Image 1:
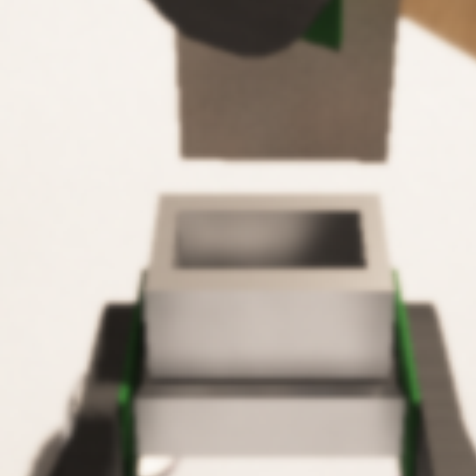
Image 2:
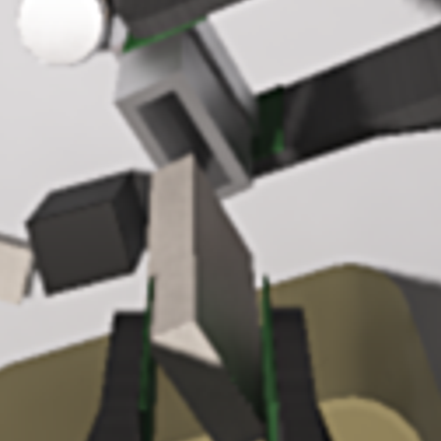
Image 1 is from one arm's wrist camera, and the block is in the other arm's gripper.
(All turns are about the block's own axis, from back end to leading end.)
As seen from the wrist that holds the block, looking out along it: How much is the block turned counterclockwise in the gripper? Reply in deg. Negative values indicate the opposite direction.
+27
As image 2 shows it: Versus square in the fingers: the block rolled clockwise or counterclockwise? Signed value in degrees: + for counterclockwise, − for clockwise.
+27
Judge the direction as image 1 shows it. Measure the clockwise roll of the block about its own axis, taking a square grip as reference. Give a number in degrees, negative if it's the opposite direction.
-27
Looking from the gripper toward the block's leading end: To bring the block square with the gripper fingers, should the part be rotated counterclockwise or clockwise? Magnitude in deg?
27° clockwise
